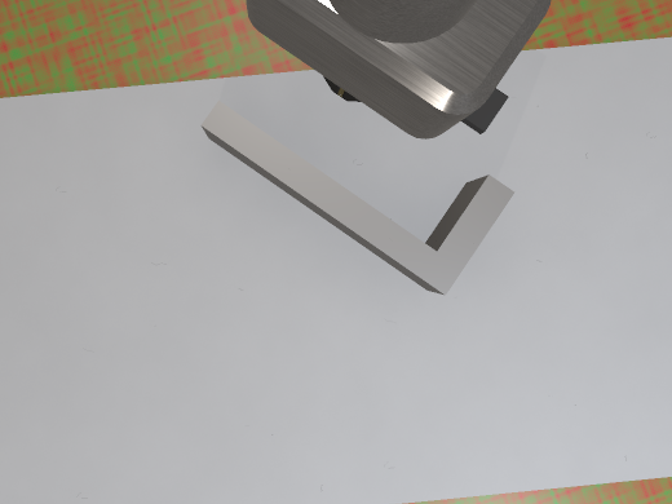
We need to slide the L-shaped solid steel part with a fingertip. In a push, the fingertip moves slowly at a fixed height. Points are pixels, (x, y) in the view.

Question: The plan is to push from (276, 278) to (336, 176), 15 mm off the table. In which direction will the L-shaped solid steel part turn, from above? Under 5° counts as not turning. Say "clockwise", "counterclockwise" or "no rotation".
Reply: clockwise
